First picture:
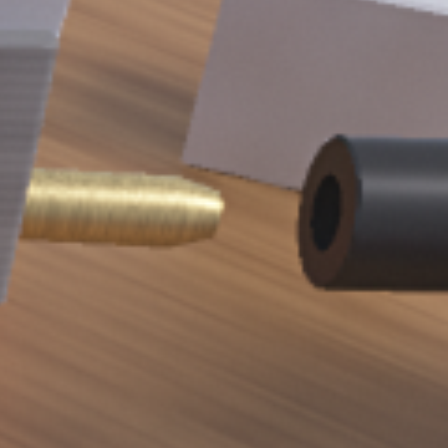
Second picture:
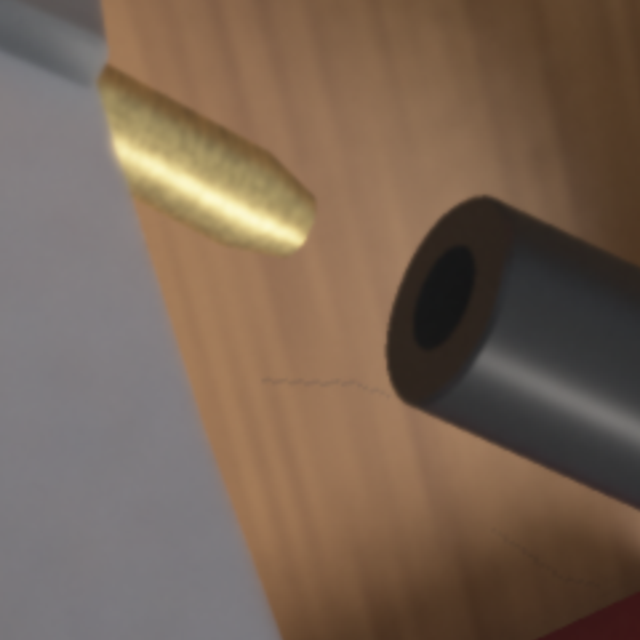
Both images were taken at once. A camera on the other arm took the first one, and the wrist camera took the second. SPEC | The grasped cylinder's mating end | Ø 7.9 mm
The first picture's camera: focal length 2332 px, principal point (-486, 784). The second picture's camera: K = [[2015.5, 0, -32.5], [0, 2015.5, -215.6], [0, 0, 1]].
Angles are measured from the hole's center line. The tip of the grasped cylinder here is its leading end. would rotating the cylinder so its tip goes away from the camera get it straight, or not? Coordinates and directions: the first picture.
yes
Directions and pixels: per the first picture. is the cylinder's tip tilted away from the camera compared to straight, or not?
no
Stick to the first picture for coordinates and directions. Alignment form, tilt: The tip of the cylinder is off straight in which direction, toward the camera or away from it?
The tip is off straight by 3° toward the camera.
